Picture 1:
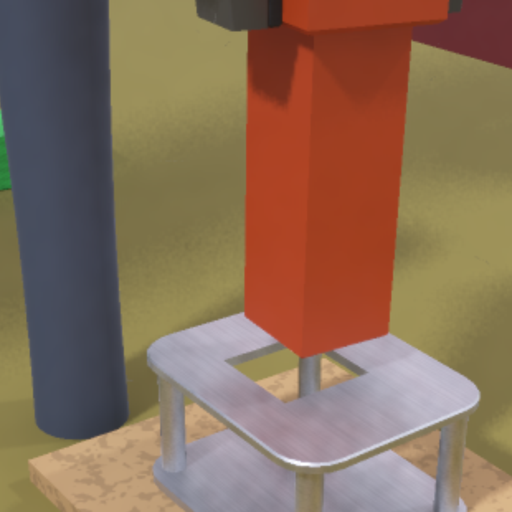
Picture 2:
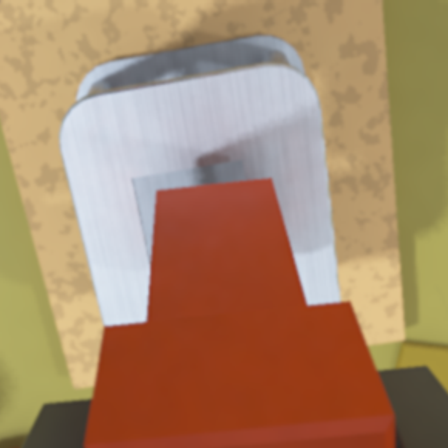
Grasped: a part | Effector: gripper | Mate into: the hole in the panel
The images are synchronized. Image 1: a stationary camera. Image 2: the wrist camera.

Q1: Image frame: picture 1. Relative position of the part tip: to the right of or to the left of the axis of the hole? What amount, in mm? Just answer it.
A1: Right, 4 mm
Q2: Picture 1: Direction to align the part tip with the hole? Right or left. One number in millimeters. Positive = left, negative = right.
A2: 4
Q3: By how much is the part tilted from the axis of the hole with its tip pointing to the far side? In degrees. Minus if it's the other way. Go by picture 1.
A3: -1
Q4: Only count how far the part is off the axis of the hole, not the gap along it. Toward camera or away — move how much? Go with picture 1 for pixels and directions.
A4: 2 mm toward the camera.
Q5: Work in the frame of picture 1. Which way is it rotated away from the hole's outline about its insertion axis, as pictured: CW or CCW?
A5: CW
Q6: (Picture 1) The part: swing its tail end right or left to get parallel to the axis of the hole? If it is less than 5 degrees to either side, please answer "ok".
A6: ok
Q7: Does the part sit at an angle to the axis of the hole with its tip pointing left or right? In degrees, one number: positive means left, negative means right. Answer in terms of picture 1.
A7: 1
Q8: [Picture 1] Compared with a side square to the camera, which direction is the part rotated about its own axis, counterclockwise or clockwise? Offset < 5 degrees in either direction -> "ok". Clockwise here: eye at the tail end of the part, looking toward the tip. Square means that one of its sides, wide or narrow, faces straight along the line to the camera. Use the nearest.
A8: Counterclockwise
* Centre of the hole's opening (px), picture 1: (296, 366)
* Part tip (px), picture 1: (315, 327)
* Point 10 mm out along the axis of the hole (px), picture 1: (297, 319)
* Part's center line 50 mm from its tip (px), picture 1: (327, 62)
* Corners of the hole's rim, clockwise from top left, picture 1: (223, 360), (305, 333), (369, 372), (285, 403)
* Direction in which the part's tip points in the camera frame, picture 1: [-0.07, 0.87, 0.49]
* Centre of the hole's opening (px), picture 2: (196, 222)
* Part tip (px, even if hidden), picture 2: (219, 237)
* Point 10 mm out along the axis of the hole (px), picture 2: (195, 242)
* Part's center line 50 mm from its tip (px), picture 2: (233, 379)
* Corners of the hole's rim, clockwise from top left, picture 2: (131, 178), (242, 159), (257, 263), (152, 280)
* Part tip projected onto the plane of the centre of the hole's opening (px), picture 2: (218, 222)
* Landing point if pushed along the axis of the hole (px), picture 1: (314, 362)
